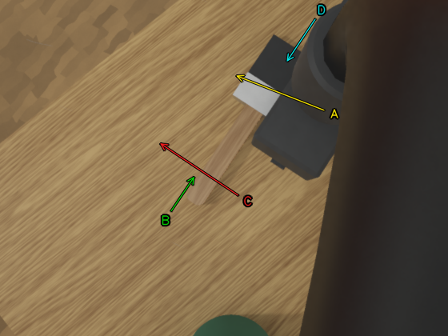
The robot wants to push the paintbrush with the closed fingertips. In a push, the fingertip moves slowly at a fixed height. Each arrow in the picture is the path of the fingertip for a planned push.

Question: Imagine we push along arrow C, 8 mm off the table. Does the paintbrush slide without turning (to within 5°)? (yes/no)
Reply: no
